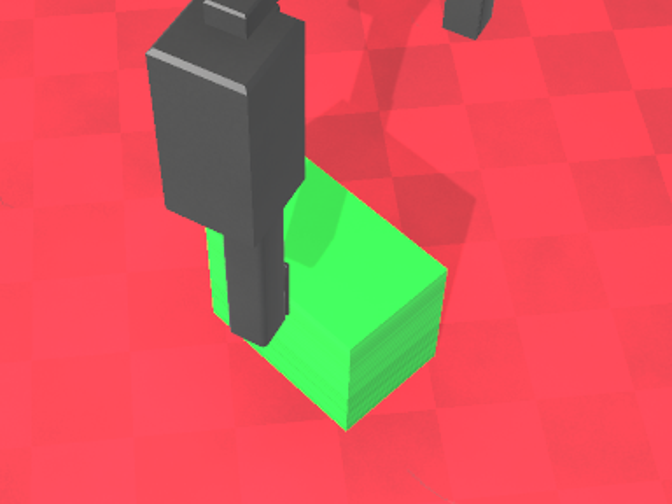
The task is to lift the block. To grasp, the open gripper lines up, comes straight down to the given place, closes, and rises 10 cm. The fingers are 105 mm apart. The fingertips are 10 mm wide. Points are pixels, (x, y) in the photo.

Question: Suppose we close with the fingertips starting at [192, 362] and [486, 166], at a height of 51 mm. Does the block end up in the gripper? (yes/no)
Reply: no
